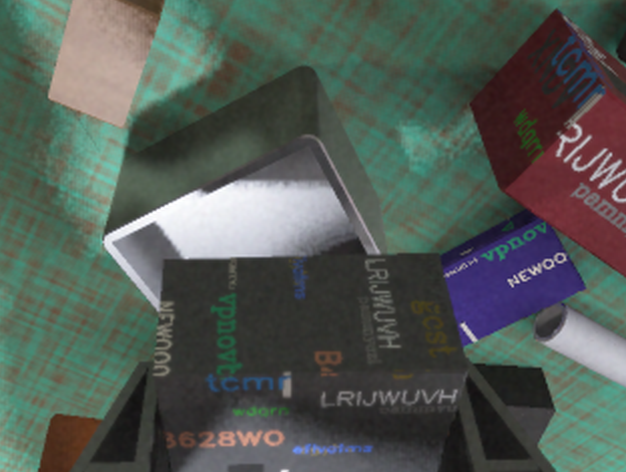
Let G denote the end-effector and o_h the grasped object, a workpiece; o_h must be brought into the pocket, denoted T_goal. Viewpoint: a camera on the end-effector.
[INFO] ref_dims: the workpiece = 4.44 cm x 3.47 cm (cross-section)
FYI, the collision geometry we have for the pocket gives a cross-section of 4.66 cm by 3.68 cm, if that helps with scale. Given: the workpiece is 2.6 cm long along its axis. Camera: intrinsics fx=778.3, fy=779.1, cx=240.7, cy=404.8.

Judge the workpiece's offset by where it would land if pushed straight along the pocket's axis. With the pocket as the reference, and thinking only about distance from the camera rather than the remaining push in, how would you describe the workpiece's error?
Closer to the camera than the target
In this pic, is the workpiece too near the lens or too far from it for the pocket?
Too near
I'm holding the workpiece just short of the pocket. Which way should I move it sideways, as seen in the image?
Left.
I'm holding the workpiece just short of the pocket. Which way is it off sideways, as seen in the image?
Right.
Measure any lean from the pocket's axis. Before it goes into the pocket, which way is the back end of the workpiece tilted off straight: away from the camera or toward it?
The back end is tilted 3° away from the camera.
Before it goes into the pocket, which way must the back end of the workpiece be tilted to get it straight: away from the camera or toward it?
The back end must be tilted 3° toward the camera.
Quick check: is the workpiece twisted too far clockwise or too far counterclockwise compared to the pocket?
clockwise
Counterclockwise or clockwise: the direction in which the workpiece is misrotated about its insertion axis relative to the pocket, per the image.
clockwise
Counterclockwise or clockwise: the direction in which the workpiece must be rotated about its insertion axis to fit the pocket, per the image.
counterclockwise
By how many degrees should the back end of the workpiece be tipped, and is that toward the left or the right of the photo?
2°, toward the left.
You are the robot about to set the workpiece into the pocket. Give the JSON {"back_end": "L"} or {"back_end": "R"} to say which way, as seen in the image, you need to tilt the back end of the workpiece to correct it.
{"back_end": "L"}
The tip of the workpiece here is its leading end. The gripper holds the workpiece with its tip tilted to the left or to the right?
The tip is tilted to the left.
